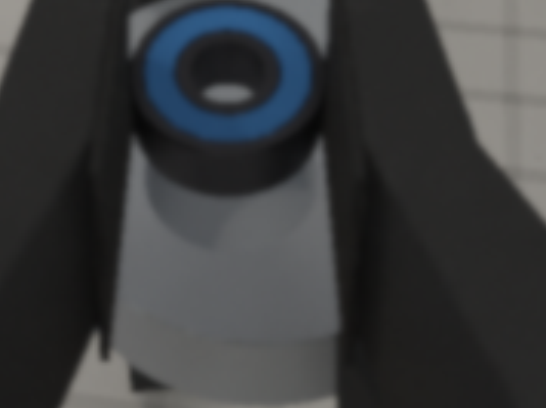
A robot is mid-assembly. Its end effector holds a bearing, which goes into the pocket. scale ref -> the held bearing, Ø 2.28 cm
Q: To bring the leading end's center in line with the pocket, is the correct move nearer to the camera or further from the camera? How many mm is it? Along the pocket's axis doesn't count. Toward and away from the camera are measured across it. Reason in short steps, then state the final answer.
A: Leading end at (227, 114), pocket at (231, 174)
Gap along the axis ≈ 22.1 mm
Pushed straight in, it lands at (226, 218)
Its miss has a component of 43.9 px nearer to the camera
Scale that way ≈ 6.47 px/mm
Offset = 43.9 / 6.47 = 6.8 mm
So: further, 6.8 mm

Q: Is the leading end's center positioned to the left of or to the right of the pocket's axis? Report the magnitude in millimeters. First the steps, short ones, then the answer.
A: Leading end at (227, 114), pocket at (231, 174)
Gap along the axis ≈ 22.1 mm
Pushed straight in, it lands at (226, 218)
Its miss has a component of 4.1 px to the left
Scale that way ≈ 7.57 px/mm
Offset = 4.1 / 7.57 = 0.5 mm
So: left, 0.5 mm
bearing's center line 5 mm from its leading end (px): (227, 89)
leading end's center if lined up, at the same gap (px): (232, 69)
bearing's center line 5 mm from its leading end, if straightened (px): (227, 88)
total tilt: 2°
